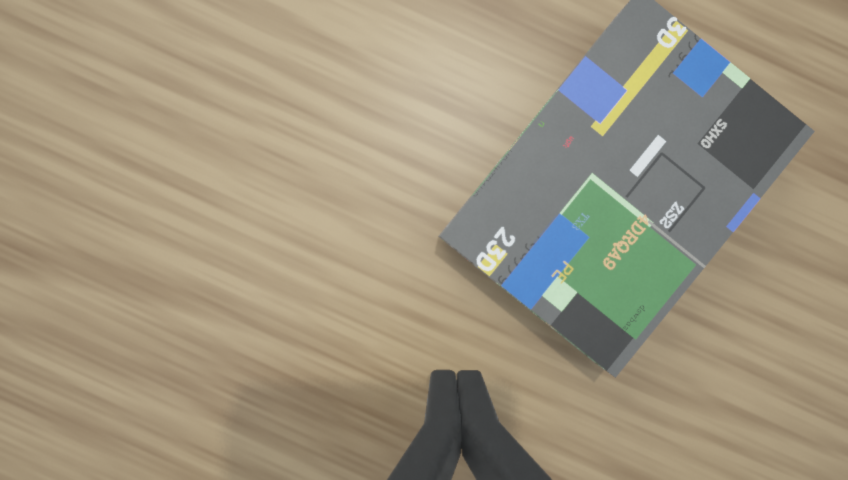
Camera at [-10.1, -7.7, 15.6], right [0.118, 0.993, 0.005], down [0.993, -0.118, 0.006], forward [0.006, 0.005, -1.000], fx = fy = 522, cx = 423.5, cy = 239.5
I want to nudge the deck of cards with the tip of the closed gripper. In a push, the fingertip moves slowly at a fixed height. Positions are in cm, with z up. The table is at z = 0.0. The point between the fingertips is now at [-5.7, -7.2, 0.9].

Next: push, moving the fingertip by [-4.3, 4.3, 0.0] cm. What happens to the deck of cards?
It slides along with almost no turn.
